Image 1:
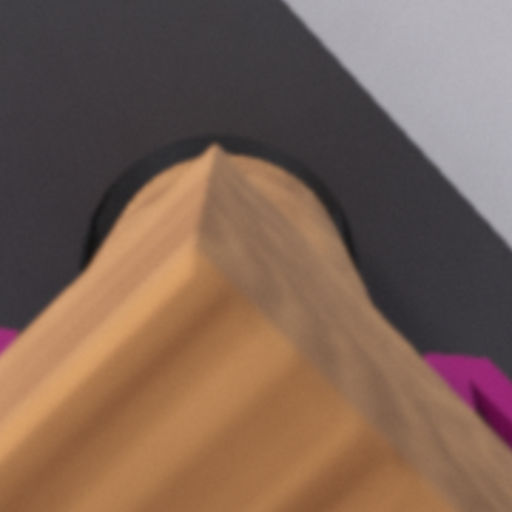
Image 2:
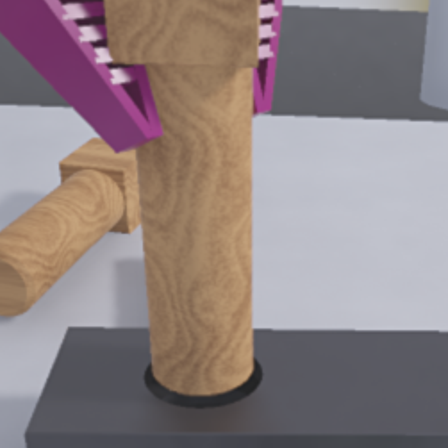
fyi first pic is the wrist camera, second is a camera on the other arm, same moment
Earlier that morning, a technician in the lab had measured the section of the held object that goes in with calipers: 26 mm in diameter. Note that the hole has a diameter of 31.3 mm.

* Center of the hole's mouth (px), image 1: [219, 275]
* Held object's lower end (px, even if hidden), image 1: [226, 271]
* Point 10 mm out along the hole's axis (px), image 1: [217, 292]
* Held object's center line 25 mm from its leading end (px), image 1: [223, 315]
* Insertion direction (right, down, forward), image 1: [-0.01, -0.25, 0.97]
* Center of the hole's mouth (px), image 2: [203, 373]
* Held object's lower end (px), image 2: [203, 372]
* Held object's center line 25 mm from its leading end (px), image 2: [199, 288]
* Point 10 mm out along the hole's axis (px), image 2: [202, 341]
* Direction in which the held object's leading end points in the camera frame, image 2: [-0.05, 0.85, 0.53]
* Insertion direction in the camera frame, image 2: [-0.05, 0.85, 0.53]
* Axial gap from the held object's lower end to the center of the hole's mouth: 1.1 mm
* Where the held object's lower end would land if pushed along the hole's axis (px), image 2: [203, 376]
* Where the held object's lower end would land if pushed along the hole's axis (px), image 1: [226, 269]
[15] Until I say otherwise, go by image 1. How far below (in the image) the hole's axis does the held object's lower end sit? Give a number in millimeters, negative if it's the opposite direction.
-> -0.7
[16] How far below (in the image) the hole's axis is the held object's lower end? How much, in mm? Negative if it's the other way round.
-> -0.7
